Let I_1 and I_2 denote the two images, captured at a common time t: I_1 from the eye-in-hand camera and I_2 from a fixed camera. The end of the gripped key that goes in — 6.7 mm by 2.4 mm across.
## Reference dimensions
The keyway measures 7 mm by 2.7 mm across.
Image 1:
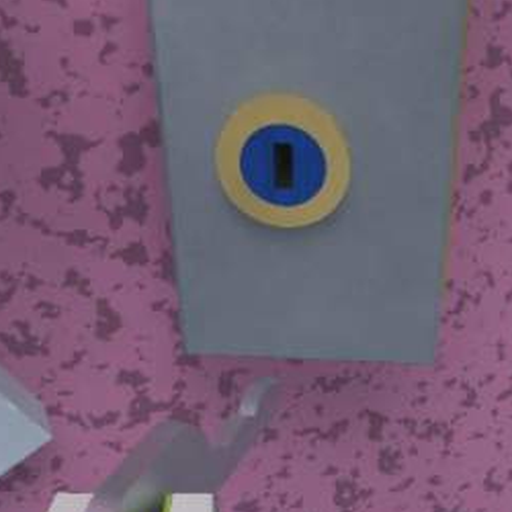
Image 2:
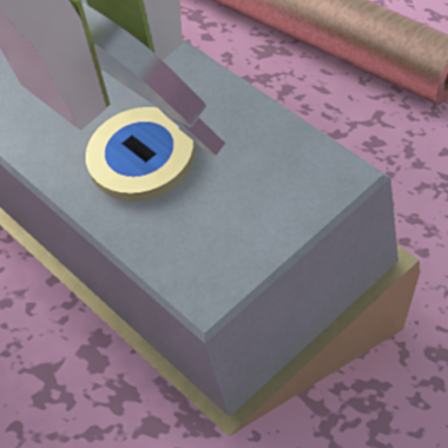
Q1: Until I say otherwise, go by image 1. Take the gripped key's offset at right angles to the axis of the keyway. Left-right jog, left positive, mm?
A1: 3.8 mm
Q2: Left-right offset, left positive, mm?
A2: -3.8 mm
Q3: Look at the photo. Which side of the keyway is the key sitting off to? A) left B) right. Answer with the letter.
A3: B
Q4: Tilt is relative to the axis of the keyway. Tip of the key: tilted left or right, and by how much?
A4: Right by 20°
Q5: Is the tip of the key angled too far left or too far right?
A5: Too far right
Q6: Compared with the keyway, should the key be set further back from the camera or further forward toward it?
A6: Further forward
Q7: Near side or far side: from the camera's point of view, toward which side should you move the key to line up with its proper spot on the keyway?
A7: Near side
